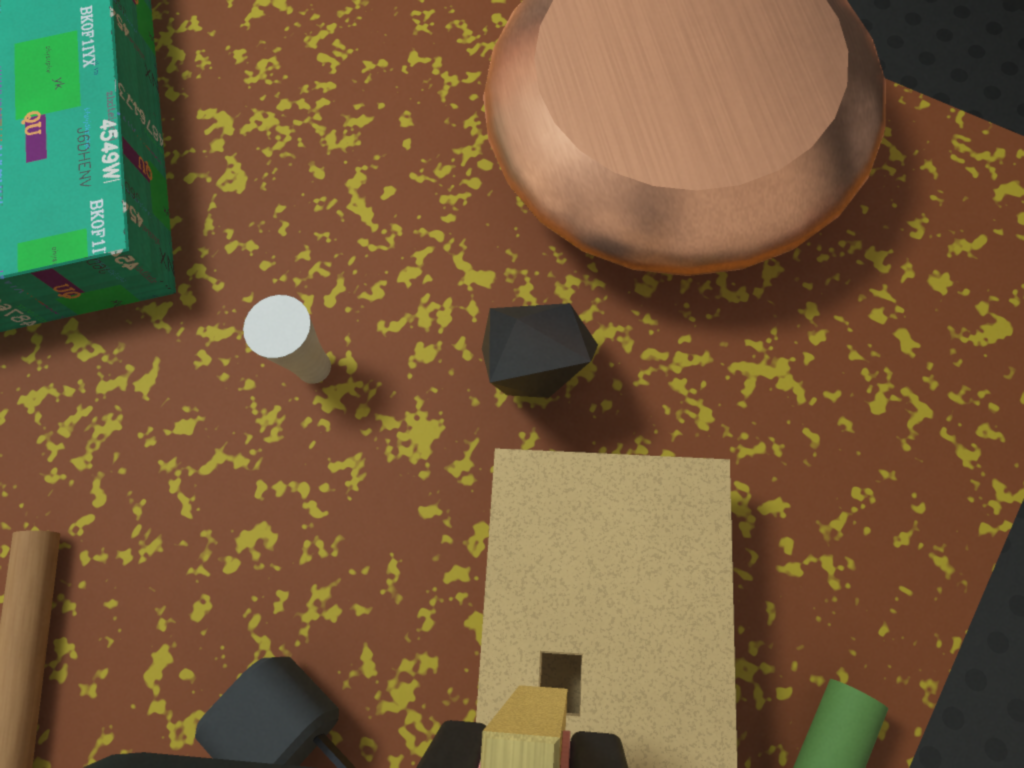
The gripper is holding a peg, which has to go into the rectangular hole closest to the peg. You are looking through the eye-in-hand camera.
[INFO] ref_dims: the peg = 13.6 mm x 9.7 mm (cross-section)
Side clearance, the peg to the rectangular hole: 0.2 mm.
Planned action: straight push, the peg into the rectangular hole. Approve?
Not yet. Shift the peg 4 mm to the right and 6 mm toward the top of the picture. Then slide it straight in.
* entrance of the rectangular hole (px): [560, 684]
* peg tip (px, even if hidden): [541, 723]
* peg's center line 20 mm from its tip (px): [536, 738]
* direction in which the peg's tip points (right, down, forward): [0.08, 0.28, 0.96]
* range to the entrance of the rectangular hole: 20.5 cm
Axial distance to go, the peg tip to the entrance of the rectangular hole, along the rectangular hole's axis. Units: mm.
Hard to tell from nearly end-on: roughly 20 to 41 mm. A side view would settle it.
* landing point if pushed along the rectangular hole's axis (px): [544, 708]
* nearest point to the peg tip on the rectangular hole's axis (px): [560, 693]
